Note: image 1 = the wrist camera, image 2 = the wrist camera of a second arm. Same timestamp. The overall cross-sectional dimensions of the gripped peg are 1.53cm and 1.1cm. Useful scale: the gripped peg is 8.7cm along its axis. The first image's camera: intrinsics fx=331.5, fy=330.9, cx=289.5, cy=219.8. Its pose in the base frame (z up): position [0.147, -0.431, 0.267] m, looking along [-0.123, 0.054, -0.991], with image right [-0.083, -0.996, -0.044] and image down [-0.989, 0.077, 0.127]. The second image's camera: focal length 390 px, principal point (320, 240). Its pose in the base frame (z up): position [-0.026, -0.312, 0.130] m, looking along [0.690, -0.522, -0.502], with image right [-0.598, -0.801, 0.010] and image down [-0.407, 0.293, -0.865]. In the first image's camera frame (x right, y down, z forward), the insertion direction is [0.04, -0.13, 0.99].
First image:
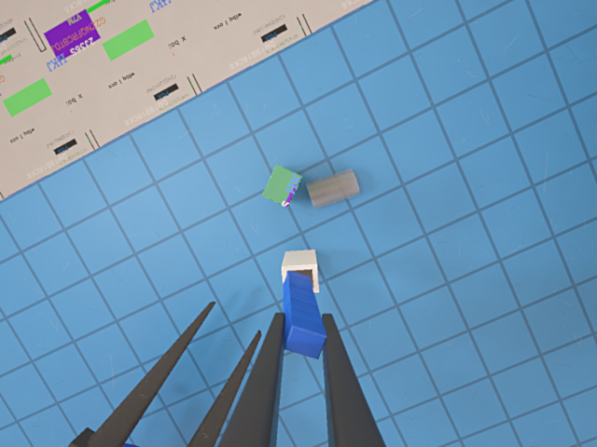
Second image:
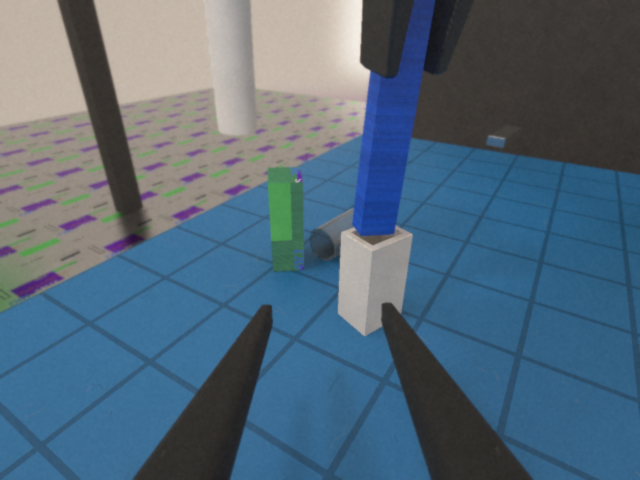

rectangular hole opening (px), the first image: (300, 279)
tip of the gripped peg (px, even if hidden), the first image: (296, 280)
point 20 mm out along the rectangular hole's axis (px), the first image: (299, 289)
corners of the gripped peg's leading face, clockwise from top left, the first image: (288, 270), (308, 277), (303, 290), (283, 284)
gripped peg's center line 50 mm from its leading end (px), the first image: (300, 309)
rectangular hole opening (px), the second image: (377, 232)
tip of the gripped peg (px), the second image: (372, 230)
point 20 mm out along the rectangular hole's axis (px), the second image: (381, 190)
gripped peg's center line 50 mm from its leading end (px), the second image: (390, 110)
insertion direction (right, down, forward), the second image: [-0.01, 0.87, 0.50]
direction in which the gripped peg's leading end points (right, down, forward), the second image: [-0.07, 0.88, 0.46]
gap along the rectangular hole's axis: 2 mm
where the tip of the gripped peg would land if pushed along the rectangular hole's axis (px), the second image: (372, 234)
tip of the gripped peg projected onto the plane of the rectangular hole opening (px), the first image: (296, 279)
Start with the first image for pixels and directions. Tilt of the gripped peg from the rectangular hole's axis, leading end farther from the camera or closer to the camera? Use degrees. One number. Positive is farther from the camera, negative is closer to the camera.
0
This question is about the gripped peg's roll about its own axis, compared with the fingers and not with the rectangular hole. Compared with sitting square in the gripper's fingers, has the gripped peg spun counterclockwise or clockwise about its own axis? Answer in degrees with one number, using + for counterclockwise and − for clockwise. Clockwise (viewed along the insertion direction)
-18
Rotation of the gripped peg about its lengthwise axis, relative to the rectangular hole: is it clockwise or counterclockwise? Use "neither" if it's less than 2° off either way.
clockwise
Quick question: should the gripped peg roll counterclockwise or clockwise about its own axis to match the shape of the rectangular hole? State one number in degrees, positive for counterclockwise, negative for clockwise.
23
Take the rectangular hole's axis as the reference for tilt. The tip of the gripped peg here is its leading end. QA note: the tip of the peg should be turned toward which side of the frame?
Right
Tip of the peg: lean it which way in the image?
Right
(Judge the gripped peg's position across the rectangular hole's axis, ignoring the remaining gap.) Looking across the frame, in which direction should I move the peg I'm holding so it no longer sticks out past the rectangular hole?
To the right.
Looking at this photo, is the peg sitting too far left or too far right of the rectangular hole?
It's sitting too far left.
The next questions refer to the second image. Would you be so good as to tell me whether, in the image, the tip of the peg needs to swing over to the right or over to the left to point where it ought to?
It needs to swing 3° over to the right.
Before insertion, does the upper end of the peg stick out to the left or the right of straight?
right
